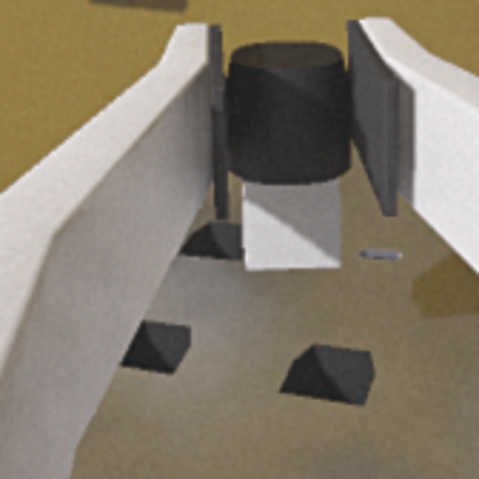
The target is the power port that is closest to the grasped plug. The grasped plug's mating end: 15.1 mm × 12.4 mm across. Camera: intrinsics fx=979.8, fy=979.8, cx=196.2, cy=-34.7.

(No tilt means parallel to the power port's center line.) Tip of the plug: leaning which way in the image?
Left

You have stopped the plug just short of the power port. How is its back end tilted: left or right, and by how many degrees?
Right, 10°

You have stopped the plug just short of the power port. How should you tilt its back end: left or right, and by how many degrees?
Left, 10°

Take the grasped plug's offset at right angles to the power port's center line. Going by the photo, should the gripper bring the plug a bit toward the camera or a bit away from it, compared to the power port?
A bit away from the camera, 2.0 mm.

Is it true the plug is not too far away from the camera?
Yes

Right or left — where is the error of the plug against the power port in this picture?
Left

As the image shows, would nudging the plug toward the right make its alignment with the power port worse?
No

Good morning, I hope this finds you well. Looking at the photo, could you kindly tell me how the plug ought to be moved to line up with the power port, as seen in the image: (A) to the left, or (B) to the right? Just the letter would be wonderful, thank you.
B

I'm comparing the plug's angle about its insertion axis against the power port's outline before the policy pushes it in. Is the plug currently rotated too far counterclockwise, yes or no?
Yes.

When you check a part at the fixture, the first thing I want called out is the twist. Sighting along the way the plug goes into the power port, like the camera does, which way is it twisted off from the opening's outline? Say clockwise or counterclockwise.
counterclockwise

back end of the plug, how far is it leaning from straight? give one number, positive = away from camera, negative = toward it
+8°
